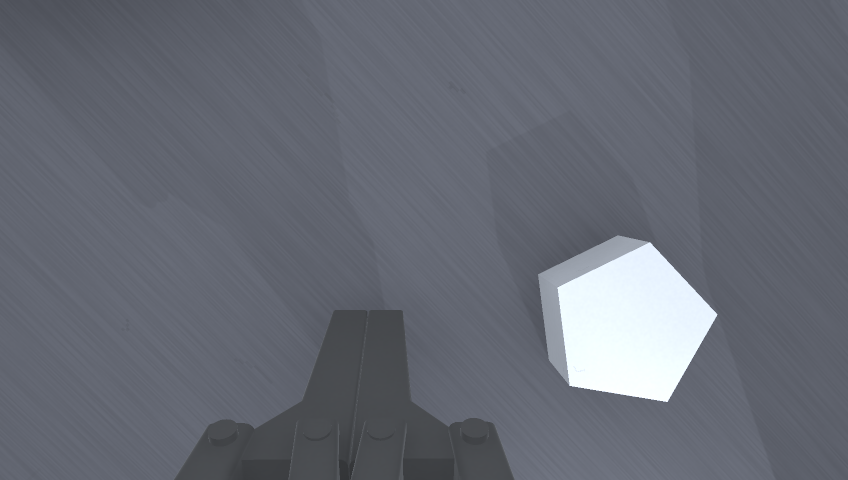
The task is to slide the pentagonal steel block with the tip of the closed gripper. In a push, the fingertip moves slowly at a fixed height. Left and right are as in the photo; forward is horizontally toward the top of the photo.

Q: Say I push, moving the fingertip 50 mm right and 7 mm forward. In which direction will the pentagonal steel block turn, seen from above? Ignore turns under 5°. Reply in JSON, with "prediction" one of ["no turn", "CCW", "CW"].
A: {"prediction": "no turn"}
